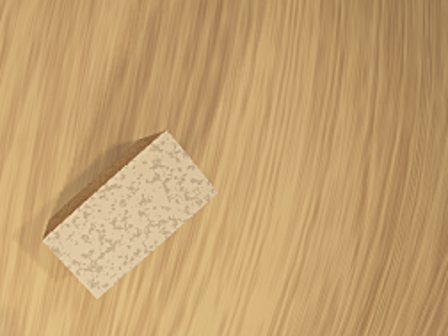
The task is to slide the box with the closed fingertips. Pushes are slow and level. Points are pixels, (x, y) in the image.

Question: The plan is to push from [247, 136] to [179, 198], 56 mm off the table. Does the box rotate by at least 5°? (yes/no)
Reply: yes
